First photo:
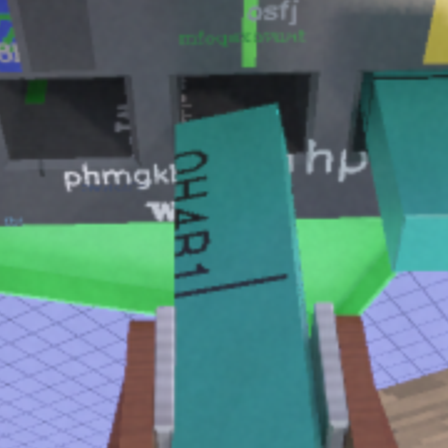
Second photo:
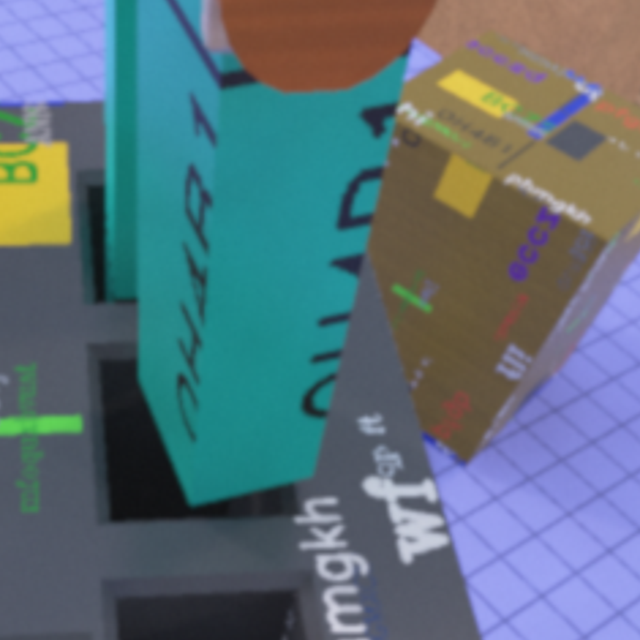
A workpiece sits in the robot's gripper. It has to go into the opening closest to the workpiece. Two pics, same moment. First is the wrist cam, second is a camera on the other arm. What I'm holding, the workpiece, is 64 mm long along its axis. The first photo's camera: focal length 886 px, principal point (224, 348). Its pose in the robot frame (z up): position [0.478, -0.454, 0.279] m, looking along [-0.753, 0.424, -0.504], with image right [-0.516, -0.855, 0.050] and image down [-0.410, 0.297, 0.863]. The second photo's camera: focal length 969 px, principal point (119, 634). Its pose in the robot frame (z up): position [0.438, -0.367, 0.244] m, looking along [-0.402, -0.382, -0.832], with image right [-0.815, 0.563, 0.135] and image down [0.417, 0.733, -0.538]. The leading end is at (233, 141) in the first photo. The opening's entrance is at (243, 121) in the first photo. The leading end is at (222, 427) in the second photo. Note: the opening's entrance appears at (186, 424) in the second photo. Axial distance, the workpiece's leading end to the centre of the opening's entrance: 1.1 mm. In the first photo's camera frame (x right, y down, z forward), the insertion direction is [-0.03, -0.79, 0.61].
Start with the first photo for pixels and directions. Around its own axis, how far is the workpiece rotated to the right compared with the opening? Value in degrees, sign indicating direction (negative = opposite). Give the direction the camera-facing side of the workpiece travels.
-12
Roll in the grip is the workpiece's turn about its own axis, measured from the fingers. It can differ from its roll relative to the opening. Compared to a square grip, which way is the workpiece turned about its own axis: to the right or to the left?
Left
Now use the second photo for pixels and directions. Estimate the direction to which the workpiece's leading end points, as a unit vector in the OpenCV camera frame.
[0.02, 0.52, 0.86]
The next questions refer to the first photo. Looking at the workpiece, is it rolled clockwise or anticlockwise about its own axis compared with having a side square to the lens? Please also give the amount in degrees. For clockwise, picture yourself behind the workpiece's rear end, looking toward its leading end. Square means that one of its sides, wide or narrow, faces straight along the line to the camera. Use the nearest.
Anticlockwise, 10°
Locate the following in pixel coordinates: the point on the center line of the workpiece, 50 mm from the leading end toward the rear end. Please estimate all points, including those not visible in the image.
(248, 411)
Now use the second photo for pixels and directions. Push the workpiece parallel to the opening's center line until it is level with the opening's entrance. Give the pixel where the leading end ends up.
(220, 436)
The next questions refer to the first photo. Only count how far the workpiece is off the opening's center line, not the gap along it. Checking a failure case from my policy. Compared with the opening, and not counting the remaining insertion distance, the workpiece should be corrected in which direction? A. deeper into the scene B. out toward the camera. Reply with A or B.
B
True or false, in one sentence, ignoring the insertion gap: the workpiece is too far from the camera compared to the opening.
True, it is too far from the camera.
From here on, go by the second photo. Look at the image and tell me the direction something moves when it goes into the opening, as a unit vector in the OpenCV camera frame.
[-0.01, 0.52, 0.86]
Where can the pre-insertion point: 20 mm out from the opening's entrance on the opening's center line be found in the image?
(205, 226)
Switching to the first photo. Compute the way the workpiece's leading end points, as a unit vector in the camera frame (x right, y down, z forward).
[-0.03, -0.77, 0.63]
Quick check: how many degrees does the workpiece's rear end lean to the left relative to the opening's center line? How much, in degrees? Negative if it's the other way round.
0
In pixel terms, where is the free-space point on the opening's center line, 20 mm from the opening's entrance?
(249, 214)
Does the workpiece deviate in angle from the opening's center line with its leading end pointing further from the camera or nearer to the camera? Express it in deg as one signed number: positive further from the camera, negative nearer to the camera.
+1
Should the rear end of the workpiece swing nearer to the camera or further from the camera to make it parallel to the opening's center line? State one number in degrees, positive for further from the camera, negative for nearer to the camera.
+1
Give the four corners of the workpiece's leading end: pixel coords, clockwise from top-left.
(175, 123), (276, 102), (288, 158), (193, 177)
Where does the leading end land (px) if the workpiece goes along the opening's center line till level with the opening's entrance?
(233, 136)
